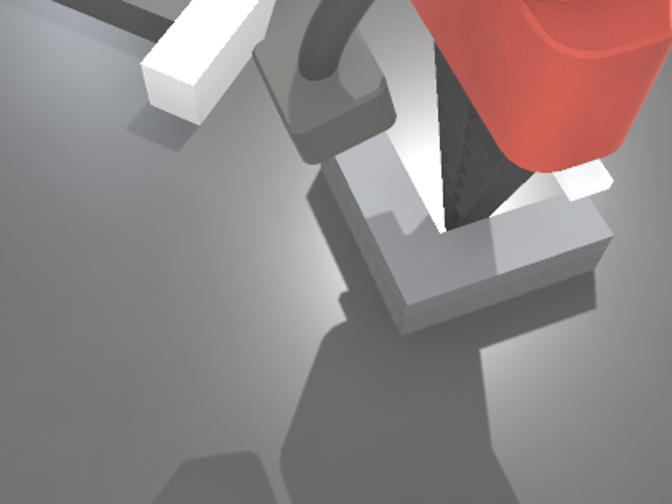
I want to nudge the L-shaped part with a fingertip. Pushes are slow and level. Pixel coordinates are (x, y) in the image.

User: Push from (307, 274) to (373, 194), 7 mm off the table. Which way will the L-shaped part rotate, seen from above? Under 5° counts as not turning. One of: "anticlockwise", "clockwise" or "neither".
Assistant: clockwise

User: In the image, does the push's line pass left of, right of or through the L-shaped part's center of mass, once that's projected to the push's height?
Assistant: Left of it

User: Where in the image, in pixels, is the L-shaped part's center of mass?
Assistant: (441, 233)
